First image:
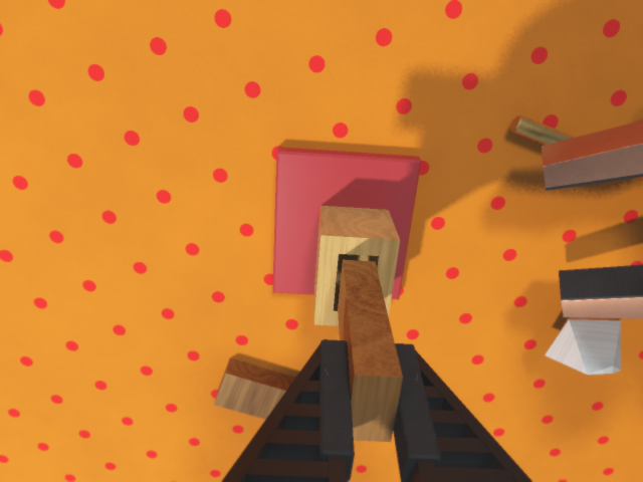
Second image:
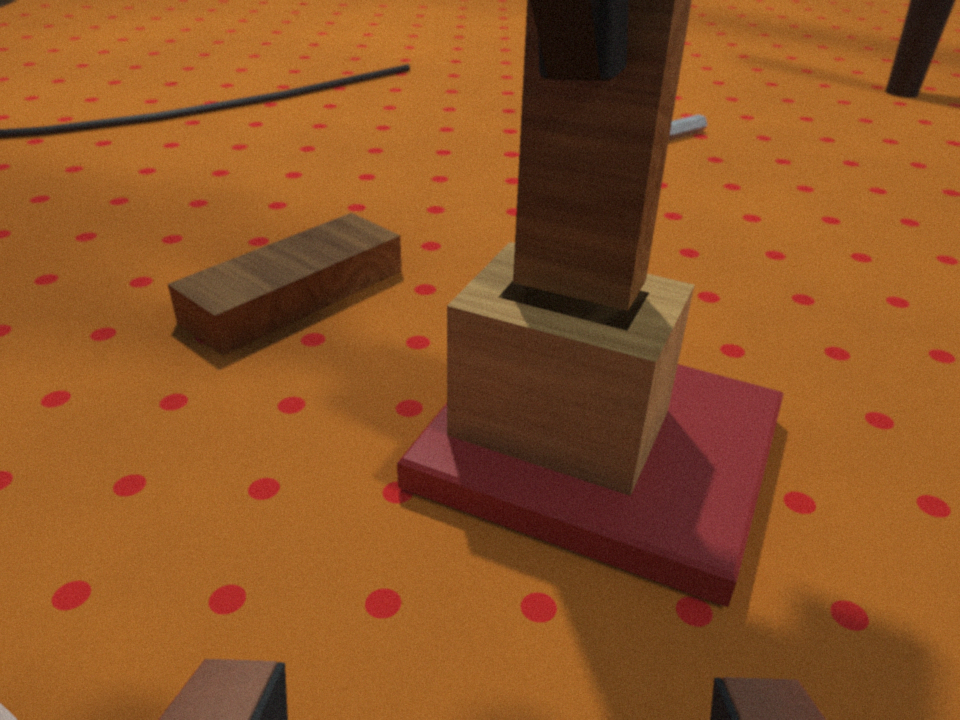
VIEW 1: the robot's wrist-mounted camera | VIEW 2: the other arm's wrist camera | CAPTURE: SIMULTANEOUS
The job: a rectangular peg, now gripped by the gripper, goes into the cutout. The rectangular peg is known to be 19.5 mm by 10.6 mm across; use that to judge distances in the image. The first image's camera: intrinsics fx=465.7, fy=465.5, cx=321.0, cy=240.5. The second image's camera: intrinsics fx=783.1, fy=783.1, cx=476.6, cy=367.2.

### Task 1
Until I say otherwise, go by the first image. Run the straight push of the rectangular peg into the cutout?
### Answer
Yes. It's lined up and straight, so push it straight in.
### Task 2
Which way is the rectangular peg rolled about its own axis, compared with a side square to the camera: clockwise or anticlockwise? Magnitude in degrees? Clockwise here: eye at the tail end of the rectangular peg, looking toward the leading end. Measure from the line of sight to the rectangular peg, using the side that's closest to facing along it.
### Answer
13° clockwise
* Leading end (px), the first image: [355, 286]
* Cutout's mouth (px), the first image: [355, 284]
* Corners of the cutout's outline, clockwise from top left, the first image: [338, 253], [378, 256], [371, 313], [333, 310]
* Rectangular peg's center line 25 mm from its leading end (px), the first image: [362, 331]
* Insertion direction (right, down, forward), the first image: [-0.01, -0.42, 0.91]
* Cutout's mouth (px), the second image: [574, 294]
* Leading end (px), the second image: [579, 281]
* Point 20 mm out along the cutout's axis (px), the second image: [586, 181]
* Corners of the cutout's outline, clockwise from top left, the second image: [527, 263], [649, 292], [627, 330], [497, 297]
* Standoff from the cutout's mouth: 2.6 mm
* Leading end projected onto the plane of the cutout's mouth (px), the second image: [578, 295]
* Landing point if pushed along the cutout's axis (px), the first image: [355, 282]
